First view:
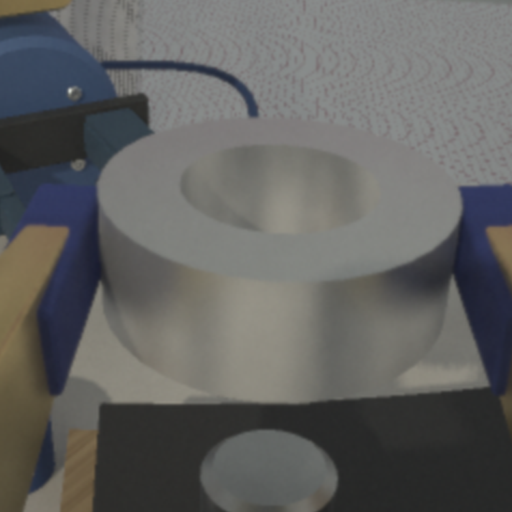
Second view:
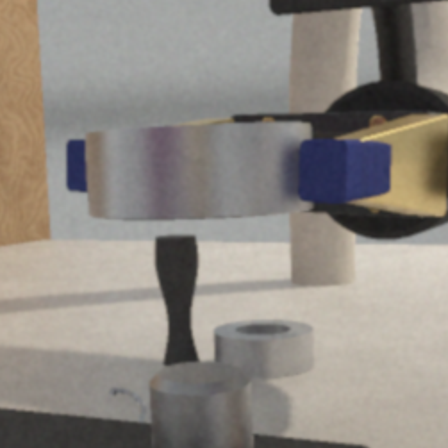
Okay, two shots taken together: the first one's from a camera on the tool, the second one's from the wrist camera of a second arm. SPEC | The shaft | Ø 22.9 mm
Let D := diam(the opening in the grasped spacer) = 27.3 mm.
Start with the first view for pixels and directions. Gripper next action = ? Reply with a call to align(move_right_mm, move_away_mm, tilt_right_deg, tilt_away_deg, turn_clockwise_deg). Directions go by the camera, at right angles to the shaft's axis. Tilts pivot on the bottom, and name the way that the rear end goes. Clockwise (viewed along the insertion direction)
align(1.3, 1.1, 1, 0, 0)
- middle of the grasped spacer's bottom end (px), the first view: [274, 295]
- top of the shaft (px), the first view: [269, 466]
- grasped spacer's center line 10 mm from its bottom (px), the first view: [277, 236]
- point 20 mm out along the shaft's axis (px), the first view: [276, 376]
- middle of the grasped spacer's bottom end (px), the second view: [199, 211]
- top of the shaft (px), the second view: [199, 371]
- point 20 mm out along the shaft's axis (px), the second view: [195, 283]
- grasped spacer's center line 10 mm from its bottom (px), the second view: [198, 166]
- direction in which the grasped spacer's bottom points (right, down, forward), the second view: [0.04, 1.00, 0.07]
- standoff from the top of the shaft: 36 mm
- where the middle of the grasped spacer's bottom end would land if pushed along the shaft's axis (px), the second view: [206, 371]
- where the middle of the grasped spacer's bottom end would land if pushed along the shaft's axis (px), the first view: [261, 470]
